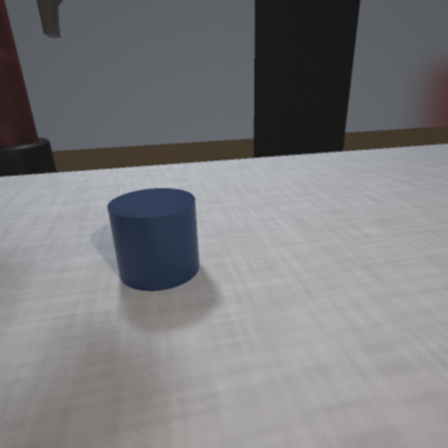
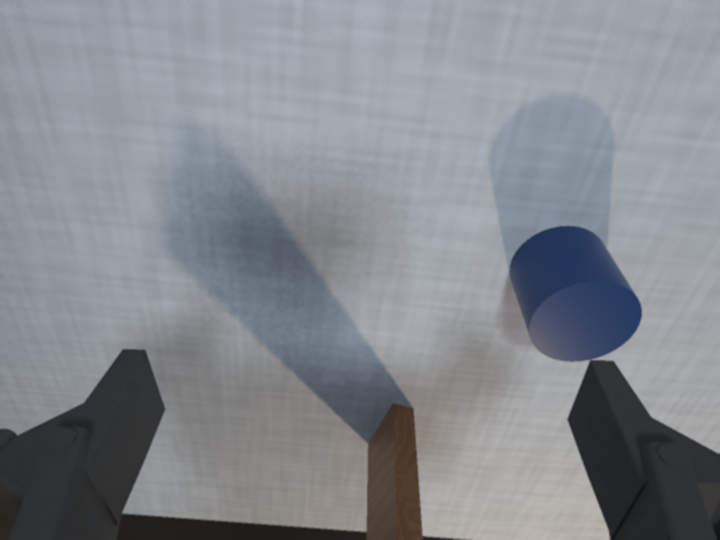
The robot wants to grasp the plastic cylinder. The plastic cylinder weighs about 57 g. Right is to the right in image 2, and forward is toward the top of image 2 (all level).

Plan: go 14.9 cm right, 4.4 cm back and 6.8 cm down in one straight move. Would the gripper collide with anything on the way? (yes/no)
no
